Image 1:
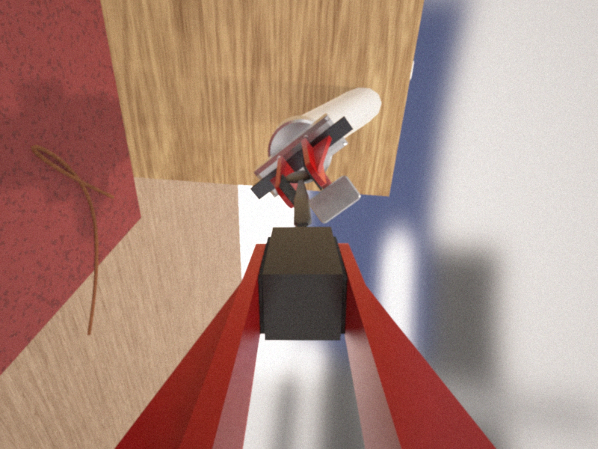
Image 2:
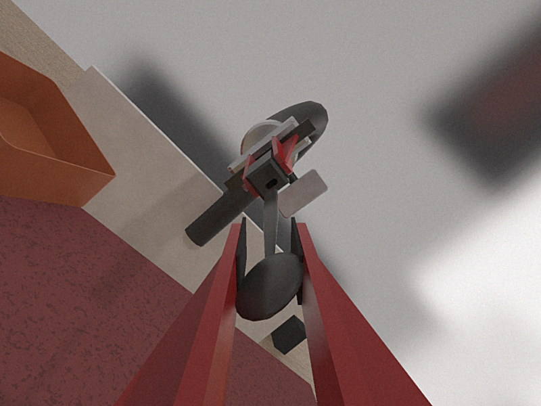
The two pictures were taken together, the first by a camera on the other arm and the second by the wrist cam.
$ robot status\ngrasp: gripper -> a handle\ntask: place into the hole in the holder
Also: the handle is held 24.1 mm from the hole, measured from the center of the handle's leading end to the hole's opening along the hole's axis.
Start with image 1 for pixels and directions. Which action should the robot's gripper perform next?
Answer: Twist the handle 9 deg anticlockwise, as seen from its back end. Then slide it straight in.
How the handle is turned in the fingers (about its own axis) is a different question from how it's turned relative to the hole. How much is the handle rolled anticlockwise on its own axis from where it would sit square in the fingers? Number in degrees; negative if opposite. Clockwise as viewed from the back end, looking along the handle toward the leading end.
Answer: 28
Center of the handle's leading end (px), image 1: (302, 225)
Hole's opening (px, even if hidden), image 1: (303, 242)
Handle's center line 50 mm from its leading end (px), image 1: (301, 200)
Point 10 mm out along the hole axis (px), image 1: (303, 234)
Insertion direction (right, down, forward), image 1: [0.00, 0.31, -0.95]
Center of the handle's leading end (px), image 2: (271, 191)
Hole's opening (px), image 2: (271, 184)
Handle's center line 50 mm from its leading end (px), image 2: (270, 213)
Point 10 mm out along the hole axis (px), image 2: (271, 186)
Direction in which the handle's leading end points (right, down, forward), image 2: [0.01, -0.28, 0.96]
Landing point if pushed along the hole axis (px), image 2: (271, 184)
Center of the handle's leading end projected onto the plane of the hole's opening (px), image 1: (303, 241)
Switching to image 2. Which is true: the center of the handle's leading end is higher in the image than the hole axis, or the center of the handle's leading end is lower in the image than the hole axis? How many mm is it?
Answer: Lower, 0.3 mm
